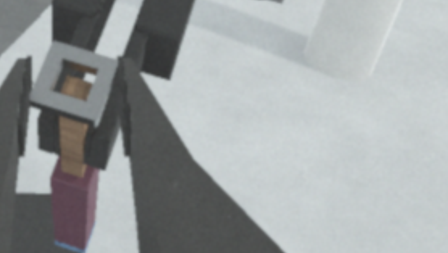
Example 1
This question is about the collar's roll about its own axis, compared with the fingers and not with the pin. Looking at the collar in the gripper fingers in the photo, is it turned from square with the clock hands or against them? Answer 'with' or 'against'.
with
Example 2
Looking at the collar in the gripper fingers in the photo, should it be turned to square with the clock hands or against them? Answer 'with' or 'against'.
against
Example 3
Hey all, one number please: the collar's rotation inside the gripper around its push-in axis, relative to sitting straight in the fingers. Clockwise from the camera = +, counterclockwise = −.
19°
